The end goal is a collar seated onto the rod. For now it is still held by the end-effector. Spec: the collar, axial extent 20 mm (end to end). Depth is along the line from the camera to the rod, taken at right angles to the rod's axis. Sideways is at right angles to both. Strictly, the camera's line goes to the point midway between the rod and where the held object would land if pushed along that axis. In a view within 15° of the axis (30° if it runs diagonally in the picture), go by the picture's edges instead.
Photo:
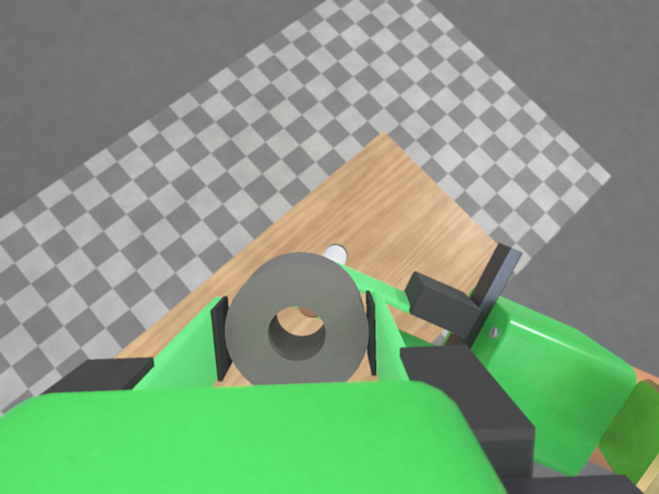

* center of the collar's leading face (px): (301, 312)
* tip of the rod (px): (311, 304)
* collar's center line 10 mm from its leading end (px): (299, 322)
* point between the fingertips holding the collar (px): (298, 325)
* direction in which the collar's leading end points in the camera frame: [0.00, -0.18, 0.98]
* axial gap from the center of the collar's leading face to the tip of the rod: 7.7 mm
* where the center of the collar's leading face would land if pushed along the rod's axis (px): (305, 305)
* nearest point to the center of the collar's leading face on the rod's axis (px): (308, 310)

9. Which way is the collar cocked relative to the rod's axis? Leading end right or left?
left

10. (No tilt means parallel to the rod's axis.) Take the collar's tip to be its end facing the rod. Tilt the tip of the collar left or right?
Right

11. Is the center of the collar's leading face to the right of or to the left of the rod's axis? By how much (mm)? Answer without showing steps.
1.9 mm left

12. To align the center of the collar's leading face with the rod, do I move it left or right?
right

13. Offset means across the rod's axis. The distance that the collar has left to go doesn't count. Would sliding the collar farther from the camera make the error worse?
Yes

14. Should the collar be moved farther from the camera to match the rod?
No
